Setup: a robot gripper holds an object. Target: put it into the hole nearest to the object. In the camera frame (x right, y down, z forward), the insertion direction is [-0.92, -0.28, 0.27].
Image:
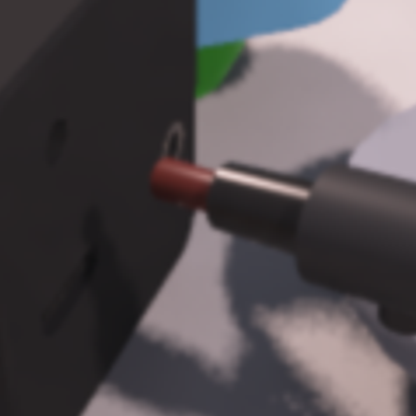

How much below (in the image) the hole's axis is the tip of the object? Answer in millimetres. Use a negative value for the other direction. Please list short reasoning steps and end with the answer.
Leading end at [161, 178], hole at [57, 142]
Gap along the axis ≈ 11.9 mm
Pushed straight in, it lands at [63, 153]
Its miss has a component of 9.2 px down in the image
Scale that way ≈ 9.18 px/mm
Offset = 9.2 / 9.18 = 1.0 mm
Final answer: 1.0

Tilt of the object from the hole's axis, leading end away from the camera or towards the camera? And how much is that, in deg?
Away, 13 deg

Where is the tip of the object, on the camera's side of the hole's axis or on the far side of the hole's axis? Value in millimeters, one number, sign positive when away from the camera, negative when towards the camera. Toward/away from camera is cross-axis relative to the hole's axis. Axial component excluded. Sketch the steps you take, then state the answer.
Leading end at [161, 178], hole at [57, 142]
Gap along the axis ≈ 11.9 mm
Pushed straight in, it lands at [63, 153]
Its miss has a component of 8.0 px away from the camera
Scale that way ≈ 3.66 px/mm
Offset = 8.0 / 3.66 = 2.2 mm
Final answer: 2.2
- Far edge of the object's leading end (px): [172, 181]
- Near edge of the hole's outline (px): [48, 139]
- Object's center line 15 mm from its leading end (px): [281, 211]
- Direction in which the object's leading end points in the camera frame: [-0.82, -0.30, 0.48]
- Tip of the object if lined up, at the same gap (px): [157, 167]
